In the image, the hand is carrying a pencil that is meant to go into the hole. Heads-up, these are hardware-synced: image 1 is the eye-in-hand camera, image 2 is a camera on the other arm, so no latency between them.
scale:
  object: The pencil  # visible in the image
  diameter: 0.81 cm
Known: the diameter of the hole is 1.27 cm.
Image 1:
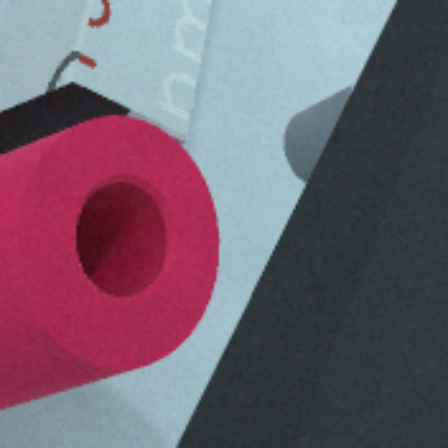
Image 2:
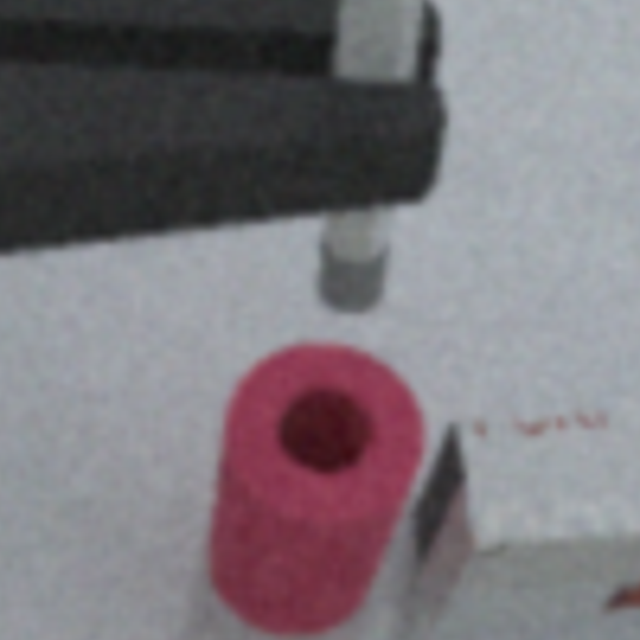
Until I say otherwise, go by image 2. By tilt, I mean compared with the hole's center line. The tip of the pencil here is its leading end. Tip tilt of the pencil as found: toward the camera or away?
As found, the tip is tilted 10° toward the camera.
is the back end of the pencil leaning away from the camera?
yes
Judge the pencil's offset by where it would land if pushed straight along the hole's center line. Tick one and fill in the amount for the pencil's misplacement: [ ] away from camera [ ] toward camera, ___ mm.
Away from camera, 3.6 mm
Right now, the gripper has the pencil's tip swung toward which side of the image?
Right
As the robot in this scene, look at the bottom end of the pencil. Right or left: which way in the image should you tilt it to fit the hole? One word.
left
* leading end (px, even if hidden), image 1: [310, 151]
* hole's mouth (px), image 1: [128, 236]
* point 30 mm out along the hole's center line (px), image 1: [341, 161]
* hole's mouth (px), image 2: [325, 429]
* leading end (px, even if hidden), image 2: [349, 295]
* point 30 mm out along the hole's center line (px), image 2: [354, 318]
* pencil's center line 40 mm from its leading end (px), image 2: [379, 29]
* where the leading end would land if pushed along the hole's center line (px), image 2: [322, 405]
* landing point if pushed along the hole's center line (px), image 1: [101, 226]
